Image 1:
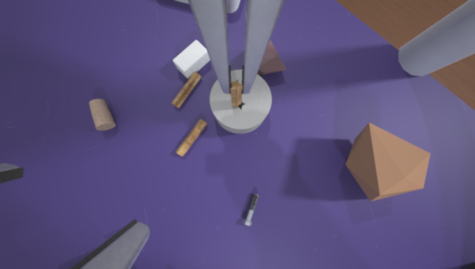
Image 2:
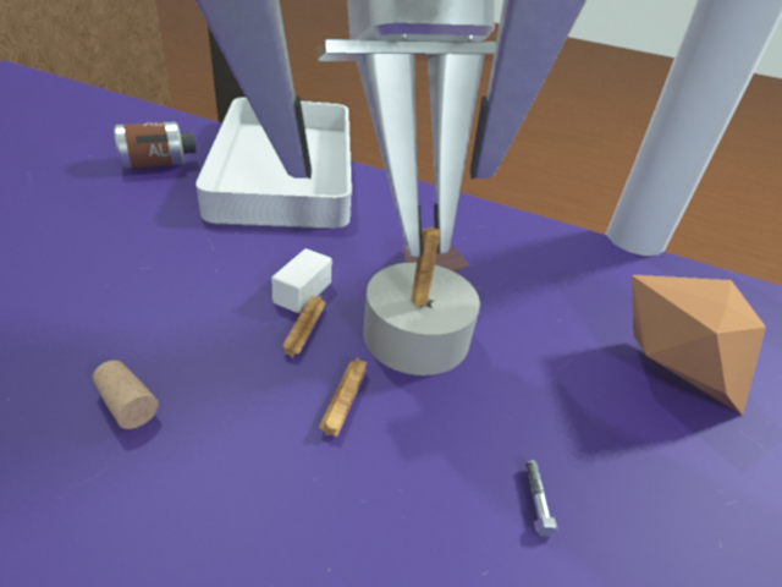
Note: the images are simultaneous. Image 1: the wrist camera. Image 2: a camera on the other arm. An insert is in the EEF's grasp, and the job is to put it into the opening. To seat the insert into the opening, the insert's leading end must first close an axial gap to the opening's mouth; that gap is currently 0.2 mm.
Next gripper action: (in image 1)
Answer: Move the insert 3.6 mm to the right. Then push it straight in.
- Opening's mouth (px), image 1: [239, 103]
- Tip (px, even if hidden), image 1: [236, 104]
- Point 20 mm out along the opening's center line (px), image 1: [239, 97]
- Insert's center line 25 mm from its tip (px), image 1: [236, 96]
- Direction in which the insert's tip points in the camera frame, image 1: [0.00, 0.15, 0.99]
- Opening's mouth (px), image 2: [424, 302]
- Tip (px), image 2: [419, 303]
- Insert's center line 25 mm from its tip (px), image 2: [425, 269]
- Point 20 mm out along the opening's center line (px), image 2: [429, 275]
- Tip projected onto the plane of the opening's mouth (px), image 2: [419, 303]
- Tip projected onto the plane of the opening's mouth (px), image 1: [236, 104]
